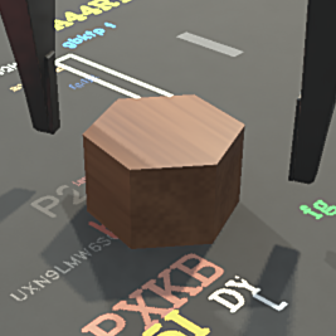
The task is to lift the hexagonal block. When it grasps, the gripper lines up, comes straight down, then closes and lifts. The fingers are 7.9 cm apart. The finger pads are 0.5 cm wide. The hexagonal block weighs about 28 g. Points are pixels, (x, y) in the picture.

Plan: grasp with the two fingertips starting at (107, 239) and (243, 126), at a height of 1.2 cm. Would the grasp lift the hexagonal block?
Yes
